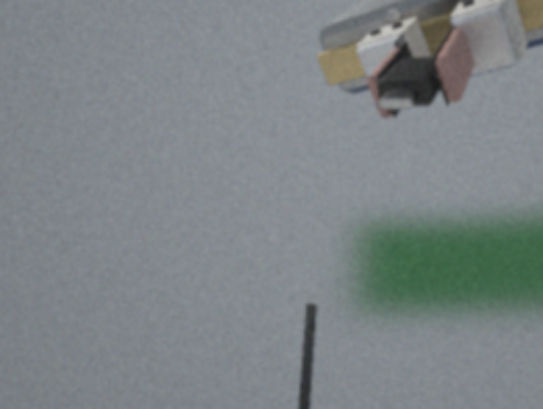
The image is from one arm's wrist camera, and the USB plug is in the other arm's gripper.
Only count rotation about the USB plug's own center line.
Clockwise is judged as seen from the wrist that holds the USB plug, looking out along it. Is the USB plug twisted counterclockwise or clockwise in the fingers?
Counterclockwise

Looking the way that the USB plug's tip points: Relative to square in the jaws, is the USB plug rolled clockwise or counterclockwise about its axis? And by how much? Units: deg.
Counterclockwise, 14°

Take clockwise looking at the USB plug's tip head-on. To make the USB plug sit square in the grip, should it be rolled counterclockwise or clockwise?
Counterclockwise
